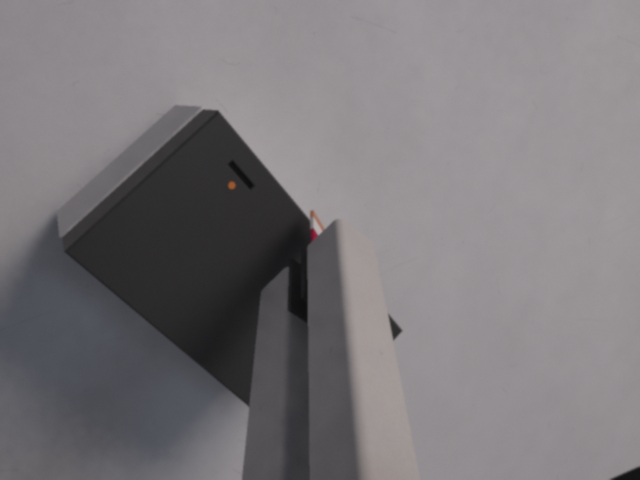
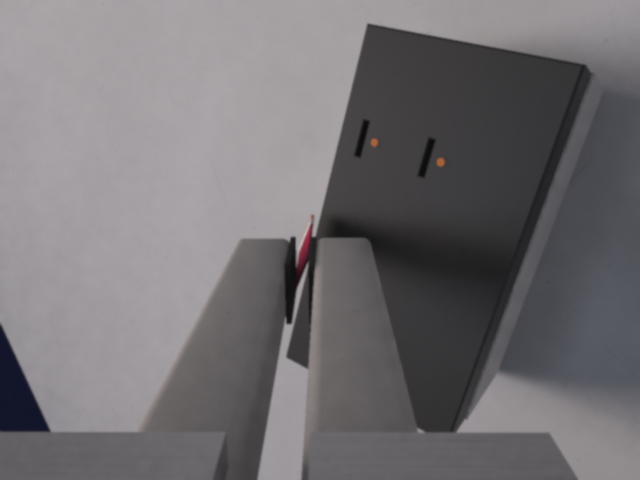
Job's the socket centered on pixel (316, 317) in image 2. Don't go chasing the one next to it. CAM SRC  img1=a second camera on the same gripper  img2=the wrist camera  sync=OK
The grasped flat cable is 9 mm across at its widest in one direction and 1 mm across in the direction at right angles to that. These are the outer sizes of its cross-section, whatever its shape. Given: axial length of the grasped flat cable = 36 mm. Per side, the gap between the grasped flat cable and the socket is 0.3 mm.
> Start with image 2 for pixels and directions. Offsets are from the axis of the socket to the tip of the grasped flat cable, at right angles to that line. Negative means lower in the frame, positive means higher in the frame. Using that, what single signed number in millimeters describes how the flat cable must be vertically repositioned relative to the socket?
-24.7 mm
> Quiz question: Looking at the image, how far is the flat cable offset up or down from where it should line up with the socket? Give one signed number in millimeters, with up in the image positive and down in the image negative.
+24.7 mm
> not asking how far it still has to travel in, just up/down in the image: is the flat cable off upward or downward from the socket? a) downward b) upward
b
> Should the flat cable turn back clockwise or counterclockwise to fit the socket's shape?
counterclockwise
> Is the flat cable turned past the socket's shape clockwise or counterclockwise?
clockwise
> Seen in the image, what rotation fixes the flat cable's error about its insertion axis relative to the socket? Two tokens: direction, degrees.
anticlockwise 8
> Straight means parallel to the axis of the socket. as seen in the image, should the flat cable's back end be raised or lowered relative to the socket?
it should be raised.
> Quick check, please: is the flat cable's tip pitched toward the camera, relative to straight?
No
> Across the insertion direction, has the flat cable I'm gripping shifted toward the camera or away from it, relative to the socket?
It has shifted toward the camera.
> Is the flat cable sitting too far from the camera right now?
No
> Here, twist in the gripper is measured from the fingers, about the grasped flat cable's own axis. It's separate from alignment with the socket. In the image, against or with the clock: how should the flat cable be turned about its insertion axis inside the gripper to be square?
against the clock
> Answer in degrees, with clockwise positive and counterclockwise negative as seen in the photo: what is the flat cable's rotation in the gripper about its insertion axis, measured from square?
+22°
